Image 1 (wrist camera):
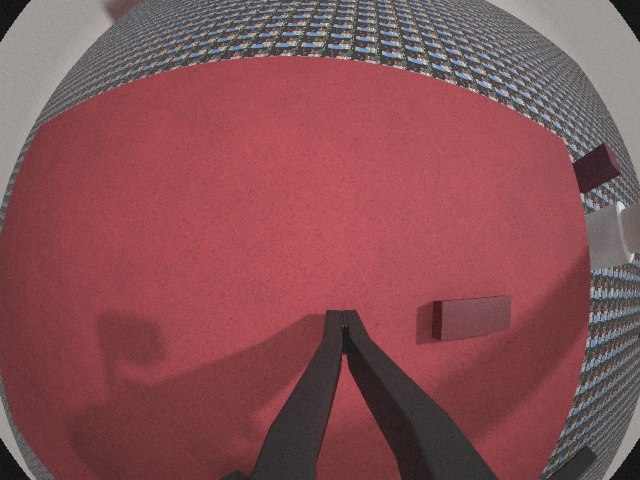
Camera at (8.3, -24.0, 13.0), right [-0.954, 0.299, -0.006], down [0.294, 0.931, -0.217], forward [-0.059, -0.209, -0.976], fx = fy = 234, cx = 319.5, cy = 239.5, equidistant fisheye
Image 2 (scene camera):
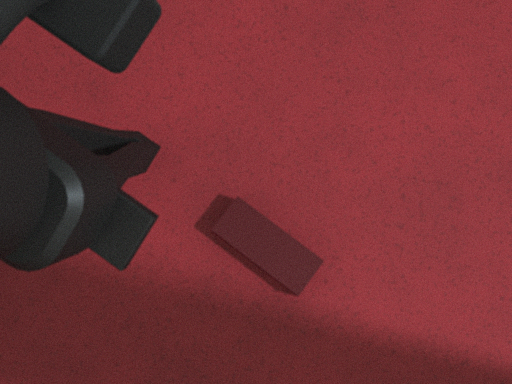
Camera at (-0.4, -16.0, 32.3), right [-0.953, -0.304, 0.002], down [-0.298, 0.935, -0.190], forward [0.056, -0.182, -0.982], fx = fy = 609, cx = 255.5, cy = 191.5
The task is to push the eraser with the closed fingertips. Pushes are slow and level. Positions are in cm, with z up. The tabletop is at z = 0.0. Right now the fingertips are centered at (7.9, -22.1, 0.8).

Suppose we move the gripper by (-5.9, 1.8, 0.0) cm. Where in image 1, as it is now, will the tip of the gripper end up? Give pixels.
(447, 316)

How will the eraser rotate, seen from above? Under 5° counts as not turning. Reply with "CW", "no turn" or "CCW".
no turn

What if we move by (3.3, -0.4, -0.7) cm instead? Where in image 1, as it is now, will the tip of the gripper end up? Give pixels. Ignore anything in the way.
(280, 332)

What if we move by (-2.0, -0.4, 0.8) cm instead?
(378, 305)

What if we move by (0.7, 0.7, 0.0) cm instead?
(332, 340)
